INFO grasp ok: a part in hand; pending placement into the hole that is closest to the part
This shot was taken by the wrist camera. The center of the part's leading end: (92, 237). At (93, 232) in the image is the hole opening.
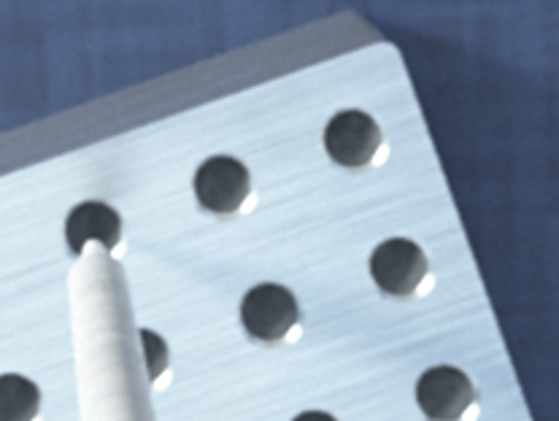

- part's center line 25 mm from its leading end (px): (100, 293)
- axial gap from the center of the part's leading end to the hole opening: 5.4 mm

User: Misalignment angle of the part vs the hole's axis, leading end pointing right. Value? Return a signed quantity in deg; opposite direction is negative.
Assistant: -3

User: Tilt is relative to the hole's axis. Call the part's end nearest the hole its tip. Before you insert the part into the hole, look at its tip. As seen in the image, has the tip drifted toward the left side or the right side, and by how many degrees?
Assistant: The left side, 3 degrees
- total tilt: 4°
